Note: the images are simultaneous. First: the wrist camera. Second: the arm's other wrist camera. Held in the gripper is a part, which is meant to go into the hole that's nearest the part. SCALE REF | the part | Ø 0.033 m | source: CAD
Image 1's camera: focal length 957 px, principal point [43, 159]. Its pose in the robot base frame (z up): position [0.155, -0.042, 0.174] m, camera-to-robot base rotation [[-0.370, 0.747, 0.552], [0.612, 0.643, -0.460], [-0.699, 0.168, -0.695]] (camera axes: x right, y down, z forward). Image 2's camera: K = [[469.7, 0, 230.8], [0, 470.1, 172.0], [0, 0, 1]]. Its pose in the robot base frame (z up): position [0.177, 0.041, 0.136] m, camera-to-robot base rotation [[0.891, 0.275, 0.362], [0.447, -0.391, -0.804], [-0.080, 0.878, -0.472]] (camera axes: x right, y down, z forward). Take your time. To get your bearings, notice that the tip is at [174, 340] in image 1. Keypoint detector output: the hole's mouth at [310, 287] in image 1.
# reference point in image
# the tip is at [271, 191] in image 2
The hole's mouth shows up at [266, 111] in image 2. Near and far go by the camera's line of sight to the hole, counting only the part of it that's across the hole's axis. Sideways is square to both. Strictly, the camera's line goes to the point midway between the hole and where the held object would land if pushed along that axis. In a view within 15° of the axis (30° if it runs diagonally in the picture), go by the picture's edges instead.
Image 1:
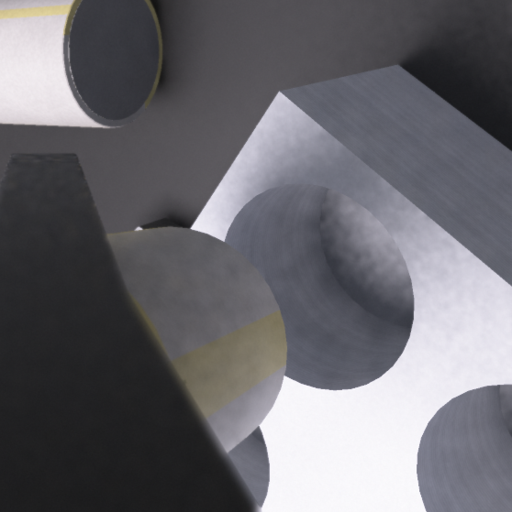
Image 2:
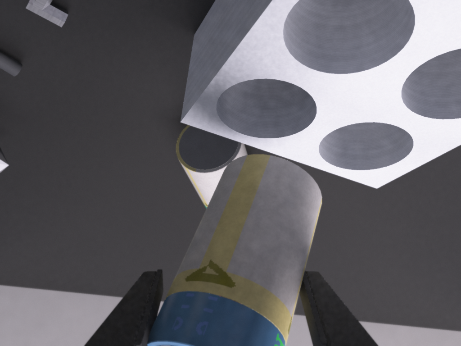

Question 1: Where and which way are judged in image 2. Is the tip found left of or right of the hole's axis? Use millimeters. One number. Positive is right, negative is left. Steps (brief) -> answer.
Tip at [271, 191], hole at [266, 111]
Gap along the axis ≈ 26.4 mm
Pushed straight in, it lands at [274, 123]
Its miss has a component of 8.6 px right
Scale that way ≈ 2.93 px/mm
Offset = 8.6 / 2.93 = 2.9 mm
Answer: 2.9

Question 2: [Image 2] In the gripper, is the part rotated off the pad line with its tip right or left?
Right

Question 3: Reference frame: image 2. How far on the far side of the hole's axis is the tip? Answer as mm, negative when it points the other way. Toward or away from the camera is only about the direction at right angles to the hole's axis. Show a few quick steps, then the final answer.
Image 2: tip at [271, 191], hole at [266, 111]
Image 1: tip at [174, 340], hole at [310, 287]
Let g be the gap along the axis, d the offset away from image 2's camera, and s the offset to the right in image 2
s ≈ 2.9 mm
In image 2 it looks 25.3 mm out along the axis: 0.81 g + 0.59 d - 0.01 s = 25.3
In image 1 it looks -2.2 mm across the axis (down is positive): -0.65 d + 0.76 s = -2.2
Solving: g = 26.3 mm, d = 6.8 mm
Answer: 6.8

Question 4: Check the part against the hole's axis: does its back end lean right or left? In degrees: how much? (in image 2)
Left, 13°

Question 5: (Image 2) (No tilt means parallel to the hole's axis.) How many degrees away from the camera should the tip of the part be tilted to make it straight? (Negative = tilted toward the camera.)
-14°
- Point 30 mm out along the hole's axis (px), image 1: [199, 344]
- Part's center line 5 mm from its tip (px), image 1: [161, 345]
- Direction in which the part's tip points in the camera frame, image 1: [0.48, 0.01, 0.88]
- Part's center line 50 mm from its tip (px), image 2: [220, 334]
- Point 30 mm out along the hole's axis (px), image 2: [261, 191]
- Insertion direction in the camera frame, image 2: [0.08, -0.88, 0.47]
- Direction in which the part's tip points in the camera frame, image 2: [0.31, -0.70, 0.64]
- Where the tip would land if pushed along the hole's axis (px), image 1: [271, 292]

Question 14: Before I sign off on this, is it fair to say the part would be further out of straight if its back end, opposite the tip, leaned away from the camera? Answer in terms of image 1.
No

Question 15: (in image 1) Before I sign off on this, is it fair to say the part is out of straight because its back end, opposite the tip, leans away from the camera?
No
